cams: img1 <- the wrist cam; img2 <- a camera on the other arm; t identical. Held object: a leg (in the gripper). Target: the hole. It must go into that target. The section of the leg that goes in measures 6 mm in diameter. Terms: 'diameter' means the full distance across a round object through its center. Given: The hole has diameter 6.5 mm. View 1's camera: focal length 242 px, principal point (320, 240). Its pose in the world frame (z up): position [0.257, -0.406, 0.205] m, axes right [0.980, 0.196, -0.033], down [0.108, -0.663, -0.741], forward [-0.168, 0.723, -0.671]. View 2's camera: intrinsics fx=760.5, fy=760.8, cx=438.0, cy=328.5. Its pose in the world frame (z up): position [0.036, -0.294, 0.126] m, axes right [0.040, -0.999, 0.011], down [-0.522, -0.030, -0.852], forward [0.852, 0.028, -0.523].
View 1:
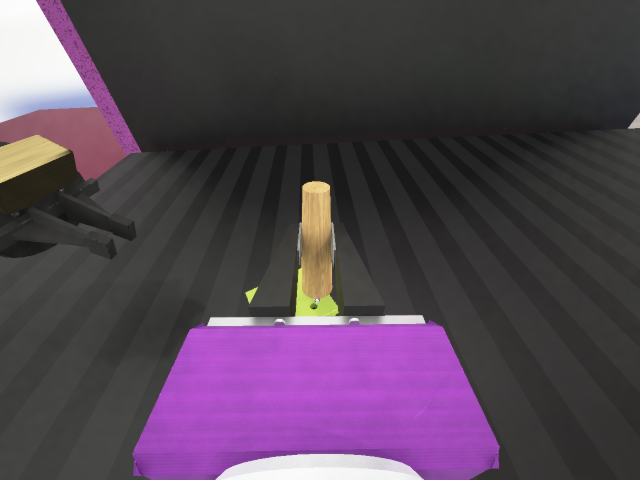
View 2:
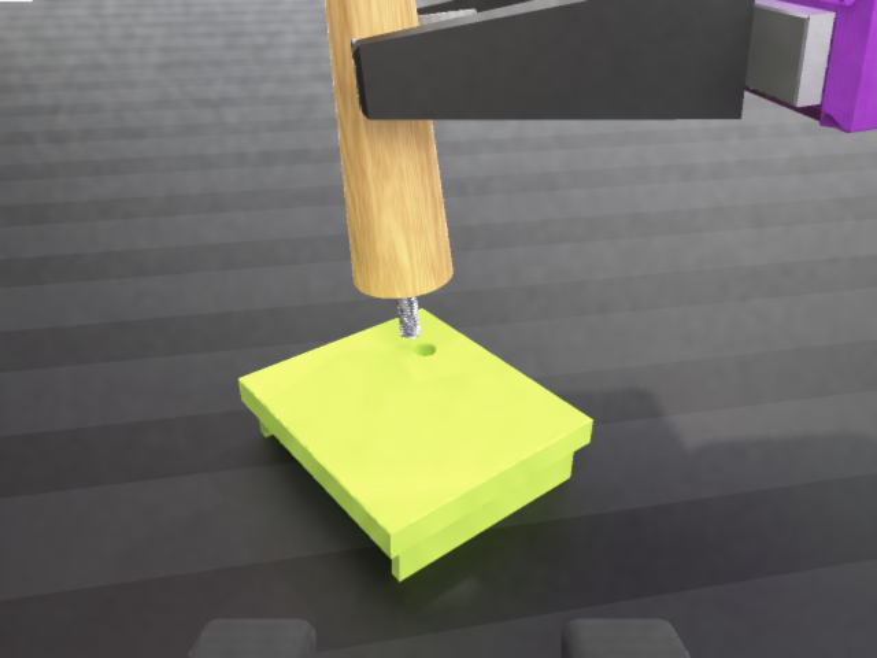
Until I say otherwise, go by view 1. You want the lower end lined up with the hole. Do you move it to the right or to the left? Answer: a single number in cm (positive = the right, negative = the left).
-0.3
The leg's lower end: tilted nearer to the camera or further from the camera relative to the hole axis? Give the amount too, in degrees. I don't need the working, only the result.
Nearer, 5°
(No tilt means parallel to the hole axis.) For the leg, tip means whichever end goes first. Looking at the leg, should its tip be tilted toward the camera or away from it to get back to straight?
away
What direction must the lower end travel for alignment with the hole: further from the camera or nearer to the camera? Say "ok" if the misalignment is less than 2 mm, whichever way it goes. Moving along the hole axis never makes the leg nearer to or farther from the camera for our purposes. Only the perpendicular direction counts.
Nearer
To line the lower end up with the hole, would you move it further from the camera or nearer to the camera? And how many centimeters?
Nearer, 0.3 cm
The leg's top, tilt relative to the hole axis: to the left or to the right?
Right
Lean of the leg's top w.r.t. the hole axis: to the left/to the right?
Right
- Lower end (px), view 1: (316, 300)
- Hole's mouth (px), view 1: (313, 306)
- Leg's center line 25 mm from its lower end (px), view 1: (316, 282)
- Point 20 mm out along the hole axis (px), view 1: (312, 293)
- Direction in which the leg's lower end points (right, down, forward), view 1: [0.00, 0.80, 0.60]
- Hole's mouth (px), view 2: (424, 349)
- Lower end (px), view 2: (410, 334)
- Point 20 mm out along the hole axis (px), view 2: (424, 287)
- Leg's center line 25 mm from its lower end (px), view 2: (401, 255)
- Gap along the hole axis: 0.3 cm
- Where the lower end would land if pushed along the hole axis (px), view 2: (410, 344)
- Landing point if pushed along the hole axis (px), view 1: (317, 302)
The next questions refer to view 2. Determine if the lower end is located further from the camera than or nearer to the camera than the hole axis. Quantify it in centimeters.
Further, 0.3 cm
